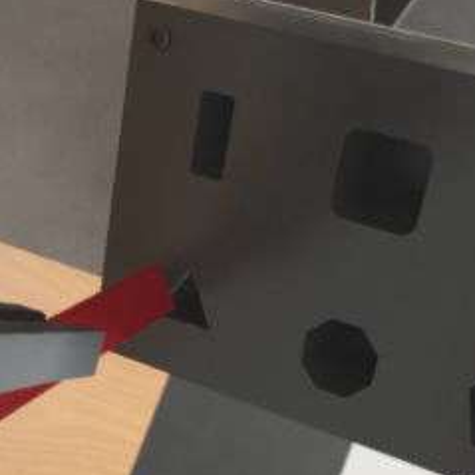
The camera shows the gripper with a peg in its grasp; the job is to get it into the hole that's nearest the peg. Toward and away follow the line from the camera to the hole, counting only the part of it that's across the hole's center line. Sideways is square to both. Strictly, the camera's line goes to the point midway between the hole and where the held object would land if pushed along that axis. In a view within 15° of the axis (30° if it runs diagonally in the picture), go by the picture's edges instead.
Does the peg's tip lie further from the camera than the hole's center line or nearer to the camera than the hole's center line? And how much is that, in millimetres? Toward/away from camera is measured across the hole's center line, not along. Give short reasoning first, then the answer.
Leading end at (154, 288), hole at (184, 305)
Gap along the axis ≈ 2.4 mm
Pushed straight in, it lands at (161, 285)
Its miss has a component of 11.5 px further from the camera
Scale that way ≈ 4.58 px/mm
Offset = 11.5 / 4.58 = 2.5 mm
Answer: further, 2.5 mm
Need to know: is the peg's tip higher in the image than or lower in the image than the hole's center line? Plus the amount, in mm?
higher, 5.2 mm
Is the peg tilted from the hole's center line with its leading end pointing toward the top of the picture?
yes
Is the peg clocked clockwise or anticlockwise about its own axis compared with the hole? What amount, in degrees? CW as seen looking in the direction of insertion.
anticlockwise, 2°
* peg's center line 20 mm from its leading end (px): (99, 320)
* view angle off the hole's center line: 33°
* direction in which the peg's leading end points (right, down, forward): [0.37, -0.31, 0.88]
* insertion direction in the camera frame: [0.41, -0.29, 0.86]
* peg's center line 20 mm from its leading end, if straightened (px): (93, 318)
